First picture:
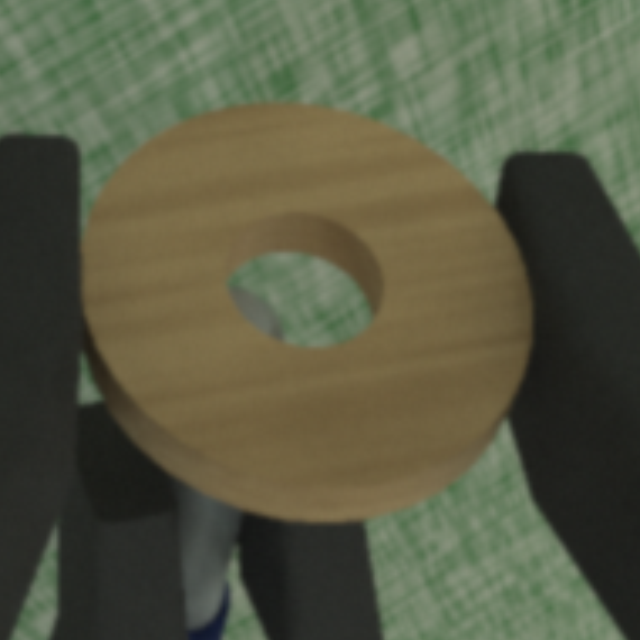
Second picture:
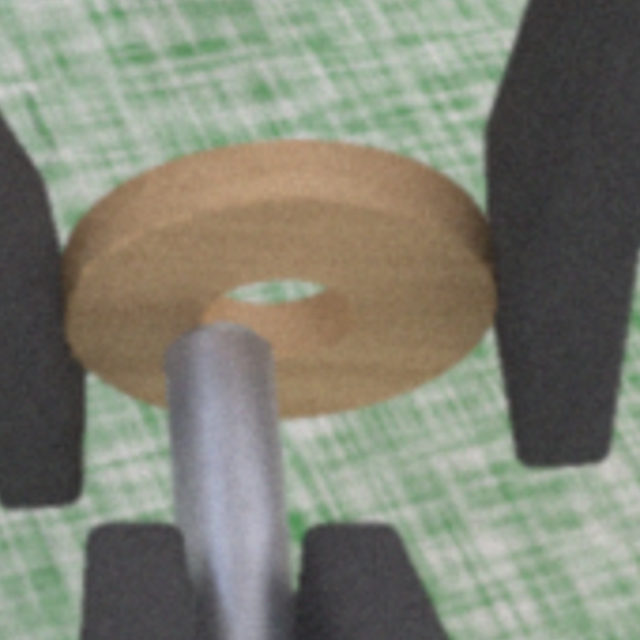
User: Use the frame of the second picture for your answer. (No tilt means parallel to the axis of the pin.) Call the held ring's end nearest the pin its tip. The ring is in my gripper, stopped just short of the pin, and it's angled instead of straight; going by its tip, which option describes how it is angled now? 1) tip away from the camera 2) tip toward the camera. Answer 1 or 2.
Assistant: 2
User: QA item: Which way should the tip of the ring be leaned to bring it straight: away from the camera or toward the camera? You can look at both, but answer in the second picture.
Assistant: The tip should be leaned 4° away from the camera.
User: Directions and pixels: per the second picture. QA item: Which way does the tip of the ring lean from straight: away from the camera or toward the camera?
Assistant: The tip leans 4° toward the camera.
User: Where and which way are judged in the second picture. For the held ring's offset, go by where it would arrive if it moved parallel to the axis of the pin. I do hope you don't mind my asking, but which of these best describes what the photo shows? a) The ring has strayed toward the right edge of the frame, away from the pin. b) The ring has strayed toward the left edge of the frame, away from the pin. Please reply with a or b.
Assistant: a
